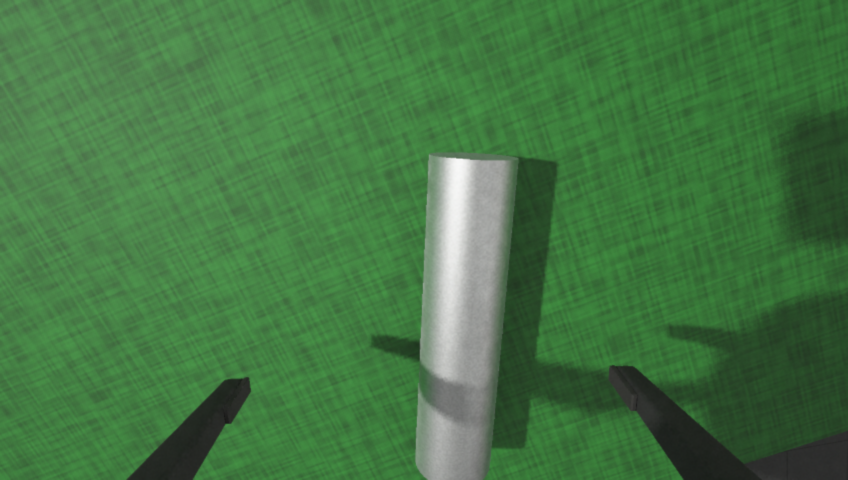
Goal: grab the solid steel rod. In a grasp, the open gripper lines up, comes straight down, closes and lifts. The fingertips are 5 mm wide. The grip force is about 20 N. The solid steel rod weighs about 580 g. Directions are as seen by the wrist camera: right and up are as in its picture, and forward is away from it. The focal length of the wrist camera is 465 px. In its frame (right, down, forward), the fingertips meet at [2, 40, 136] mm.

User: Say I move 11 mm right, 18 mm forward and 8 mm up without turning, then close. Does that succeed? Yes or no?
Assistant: No

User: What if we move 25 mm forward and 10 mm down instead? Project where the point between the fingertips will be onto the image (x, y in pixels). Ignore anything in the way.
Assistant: [428, 384]

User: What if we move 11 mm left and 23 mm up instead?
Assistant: [393, 299]
